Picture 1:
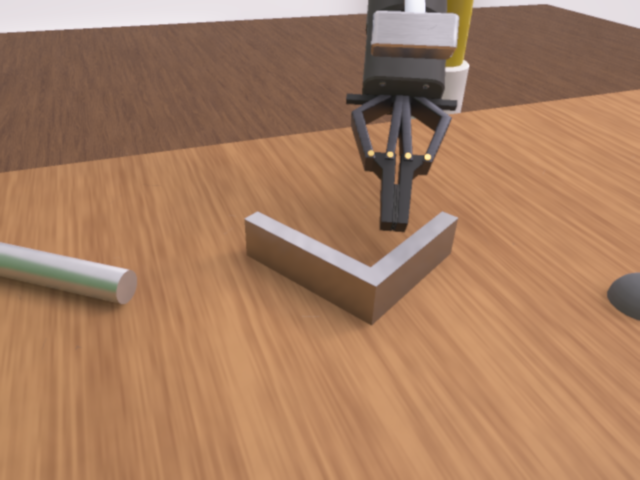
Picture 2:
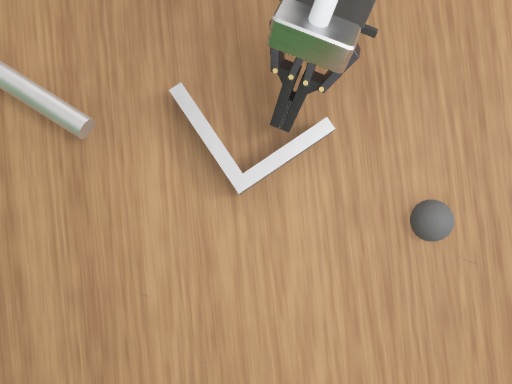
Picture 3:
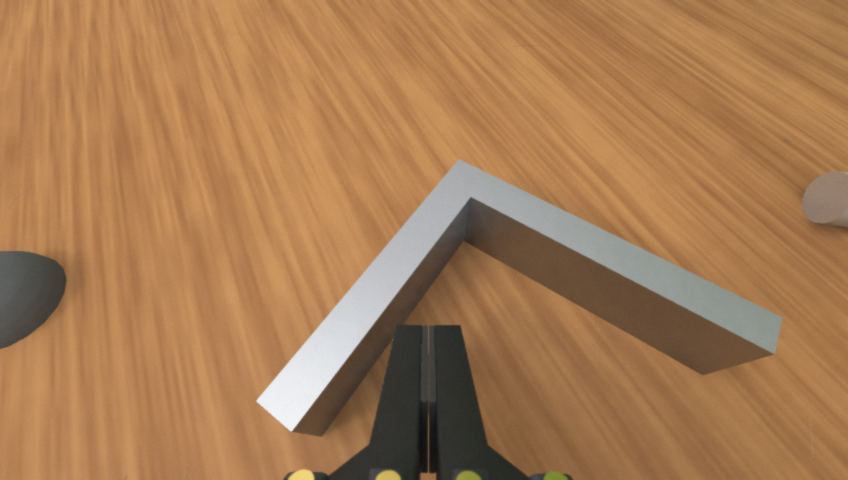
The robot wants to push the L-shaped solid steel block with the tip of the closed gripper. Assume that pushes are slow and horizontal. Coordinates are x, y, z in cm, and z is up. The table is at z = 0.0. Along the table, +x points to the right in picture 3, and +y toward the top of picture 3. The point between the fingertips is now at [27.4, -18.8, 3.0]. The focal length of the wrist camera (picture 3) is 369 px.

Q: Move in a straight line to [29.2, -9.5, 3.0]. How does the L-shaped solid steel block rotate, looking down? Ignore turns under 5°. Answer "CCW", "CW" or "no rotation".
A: CW
